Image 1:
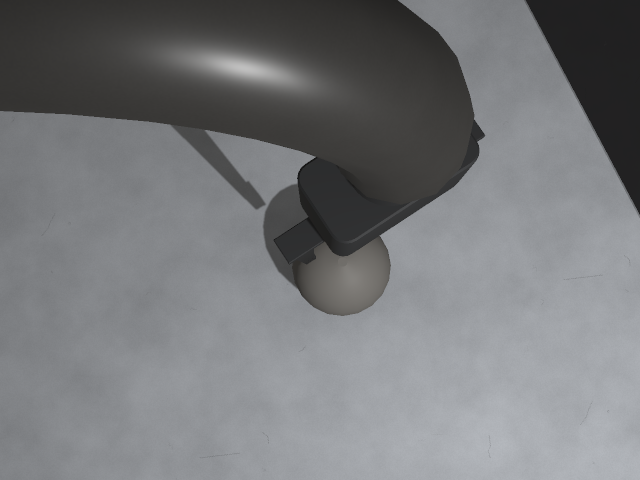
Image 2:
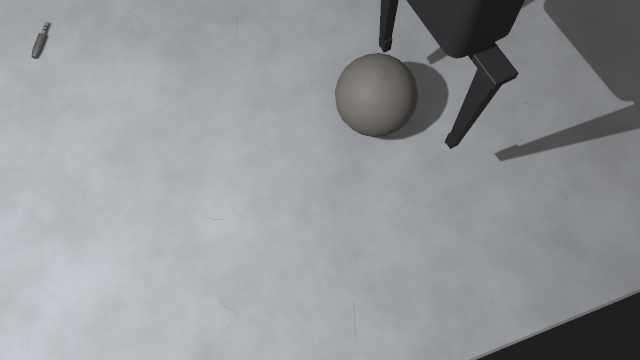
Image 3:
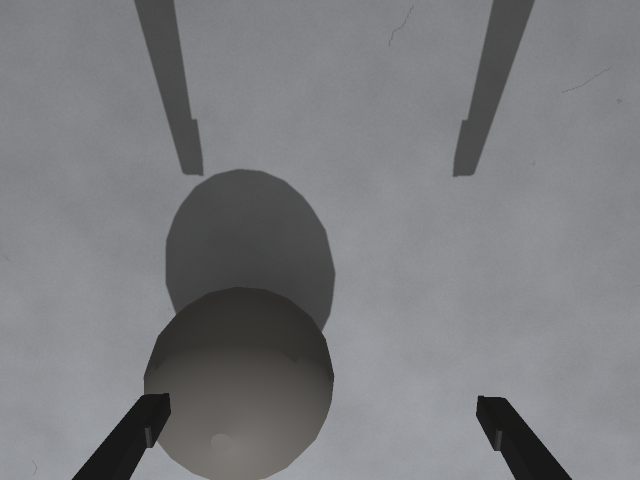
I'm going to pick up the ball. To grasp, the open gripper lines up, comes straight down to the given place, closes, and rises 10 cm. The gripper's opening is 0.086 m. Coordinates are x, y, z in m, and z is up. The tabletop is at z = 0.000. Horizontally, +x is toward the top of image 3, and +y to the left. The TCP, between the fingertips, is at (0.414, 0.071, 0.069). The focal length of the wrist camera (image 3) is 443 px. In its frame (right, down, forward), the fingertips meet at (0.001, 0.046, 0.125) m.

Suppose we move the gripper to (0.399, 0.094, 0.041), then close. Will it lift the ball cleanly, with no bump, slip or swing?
Yes.
